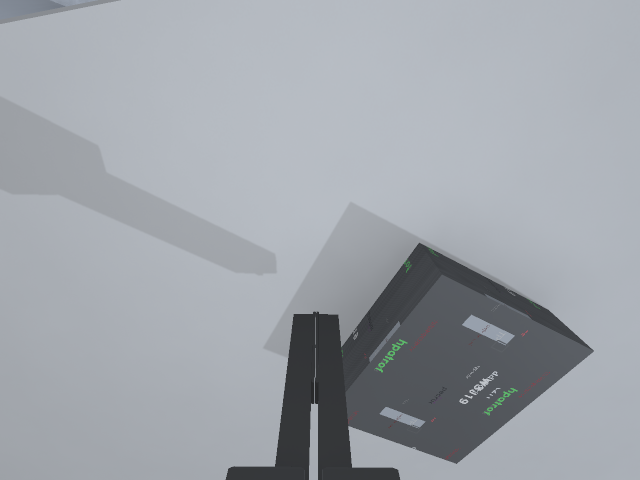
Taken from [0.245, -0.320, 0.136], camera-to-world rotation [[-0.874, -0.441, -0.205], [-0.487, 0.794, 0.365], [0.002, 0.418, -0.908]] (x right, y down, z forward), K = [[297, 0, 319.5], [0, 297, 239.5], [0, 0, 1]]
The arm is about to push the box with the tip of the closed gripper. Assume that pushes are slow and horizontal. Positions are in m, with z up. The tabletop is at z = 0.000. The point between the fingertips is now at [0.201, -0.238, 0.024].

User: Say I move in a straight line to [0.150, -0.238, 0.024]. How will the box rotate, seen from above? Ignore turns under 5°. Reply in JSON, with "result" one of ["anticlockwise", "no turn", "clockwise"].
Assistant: {"result": "no turn"}

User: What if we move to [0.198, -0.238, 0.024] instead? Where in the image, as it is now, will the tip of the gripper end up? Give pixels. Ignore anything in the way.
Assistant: [322, 323]
